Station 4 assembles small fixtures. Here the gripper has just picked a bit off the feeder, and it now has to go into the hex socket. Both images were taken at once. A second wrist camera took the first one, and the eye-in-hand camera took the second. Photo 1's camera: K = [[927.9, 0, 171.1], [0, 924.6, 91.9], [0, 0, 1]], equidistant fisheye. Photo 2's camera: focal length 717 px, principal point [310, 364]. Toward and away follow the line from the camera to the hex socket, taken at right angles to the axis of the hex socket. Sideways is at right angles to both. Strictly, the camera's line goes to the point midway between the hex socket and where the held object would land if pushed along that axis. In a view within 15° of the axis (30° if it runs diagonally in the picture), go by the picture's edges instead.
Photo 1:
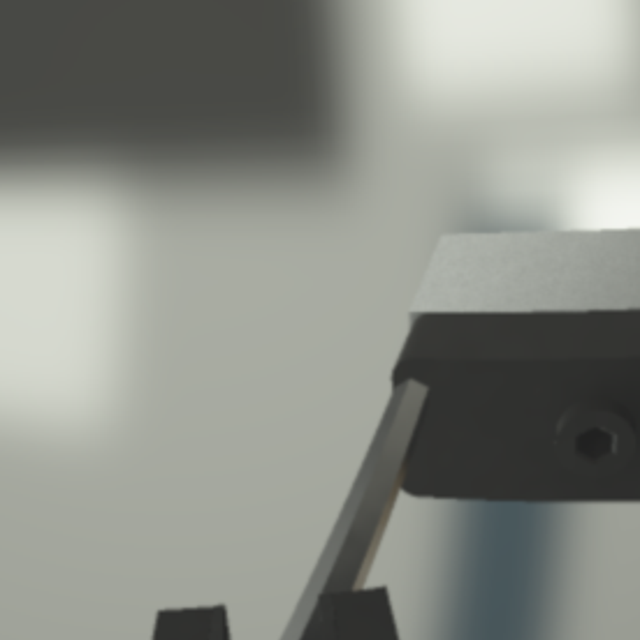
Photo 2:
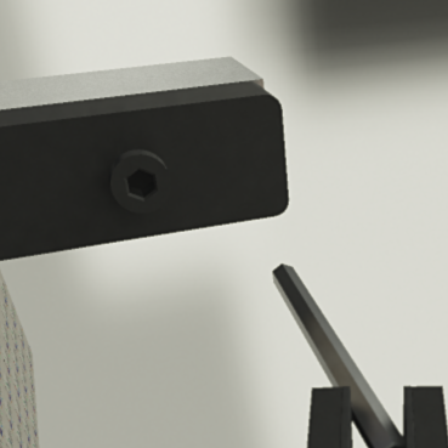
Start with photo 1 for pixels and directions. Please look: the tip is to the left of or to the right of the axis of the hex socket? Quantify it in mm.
30 mm left

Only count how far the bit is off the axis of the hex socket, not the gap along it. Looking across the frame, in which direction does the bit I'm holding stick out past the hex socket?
To the left.

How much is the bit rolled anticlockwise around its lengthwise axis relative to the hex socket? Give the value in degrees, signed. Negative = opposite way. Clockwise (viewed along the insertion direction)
2

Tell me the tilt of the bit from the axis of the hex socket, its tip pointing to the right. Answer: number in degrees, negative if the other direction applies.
-1

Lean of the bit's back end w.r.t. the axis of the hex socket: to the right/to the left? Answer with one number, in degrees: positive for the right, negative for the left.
1

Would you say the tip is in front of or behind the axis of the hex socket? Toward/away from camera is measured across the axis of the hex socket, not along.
In front

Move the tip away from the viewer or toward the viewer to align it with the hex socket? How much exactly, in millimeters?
16 mm away

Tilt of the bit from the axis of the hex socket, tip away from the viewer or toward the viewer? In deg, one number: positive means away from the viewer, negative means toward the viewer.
1
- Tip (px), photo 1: [412, 395]
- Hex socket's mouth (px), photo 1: [595, 445]
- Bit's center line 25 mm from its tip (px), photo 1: [375, 491]
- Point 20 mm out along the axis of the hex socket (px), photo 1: [591, 517]
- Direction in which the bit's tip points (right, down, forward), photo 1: [0.40, -0.19, 0.89]
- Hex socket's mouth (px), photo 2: [141, 184]
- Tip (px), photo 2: [282, 273]
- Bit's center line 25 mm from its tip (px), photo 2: [313, 323]
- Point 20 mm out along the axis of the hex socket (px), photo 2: [150, 212]
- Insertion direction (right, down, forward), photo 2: [-0.29, -0.49, 0.82]
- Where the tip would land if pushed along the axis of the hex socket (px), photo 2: [264, 246]
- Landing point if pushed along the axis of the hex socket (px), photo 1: [432, 340]
